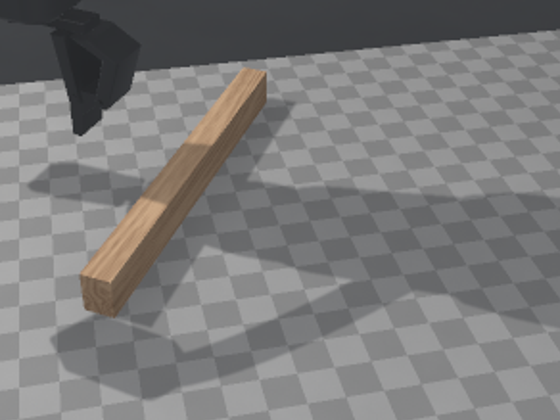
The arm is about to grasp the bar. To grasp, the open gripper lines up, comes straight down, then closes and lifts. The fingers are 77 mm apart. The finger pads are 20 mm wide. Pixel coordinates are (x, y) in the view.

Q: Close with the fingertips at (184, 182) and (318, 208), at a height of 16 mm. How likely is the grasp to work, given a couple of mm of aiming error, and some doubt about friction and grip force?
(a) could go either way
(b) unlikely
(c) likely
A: b
